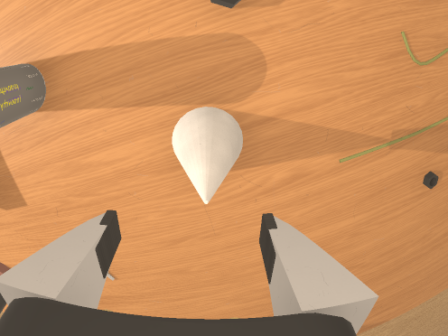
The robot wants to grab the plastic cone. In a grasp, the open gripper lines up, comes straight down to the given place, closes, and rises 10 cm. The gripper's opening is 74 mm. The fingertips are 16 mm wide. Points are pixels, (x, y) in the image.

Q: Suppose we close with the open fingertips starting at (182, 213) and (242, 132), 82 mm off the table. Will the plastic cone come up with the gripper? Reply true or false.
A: true
